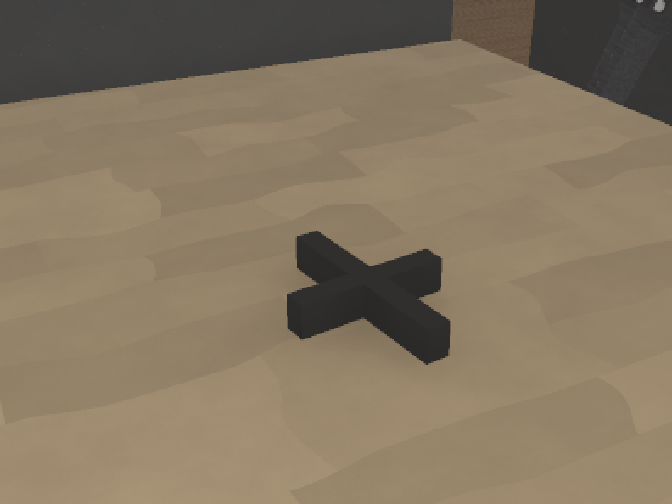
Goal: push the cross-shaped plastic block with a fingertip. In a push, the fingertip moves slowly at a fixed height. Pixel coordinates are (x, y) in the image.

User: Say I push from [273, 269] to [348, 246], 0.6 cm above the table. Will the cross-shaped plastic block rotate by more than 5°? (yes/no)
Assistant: yes
